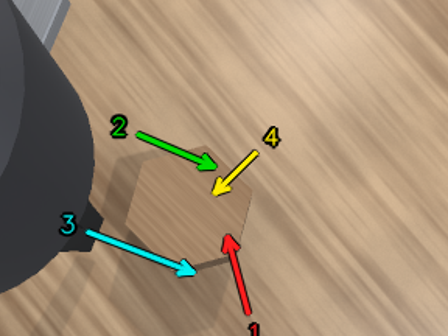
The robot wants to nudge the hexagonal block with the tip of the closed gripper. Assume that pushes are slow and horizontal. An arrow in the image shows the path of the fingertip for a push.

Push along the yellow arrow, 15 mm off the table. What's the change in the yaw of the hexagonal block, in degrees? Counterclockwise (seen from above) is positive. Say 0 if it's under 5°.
0
